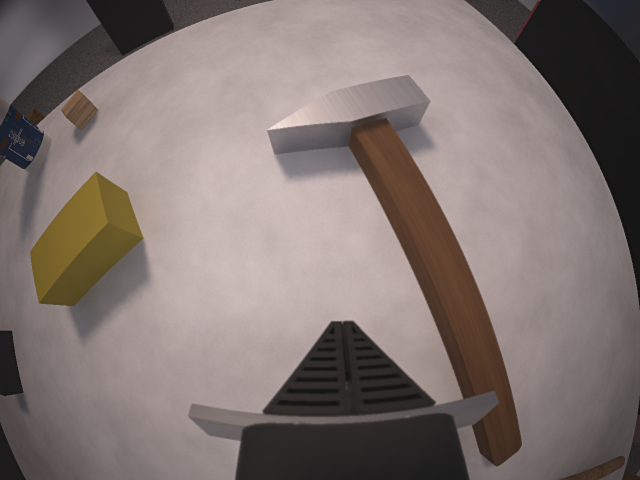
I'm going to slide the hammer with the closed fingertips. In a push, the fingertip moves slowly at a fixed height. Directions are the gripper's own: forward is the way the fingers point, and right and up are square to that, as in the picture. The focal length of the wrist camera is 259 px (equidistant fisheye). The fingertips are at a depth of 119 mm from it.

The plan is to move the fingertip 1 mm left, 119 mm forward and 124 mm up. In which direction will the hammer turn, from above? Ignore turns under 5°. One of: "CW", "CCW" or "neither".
CW

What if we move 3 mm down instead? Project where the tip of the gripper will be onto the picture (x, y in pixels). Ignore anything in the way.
(341, 330)
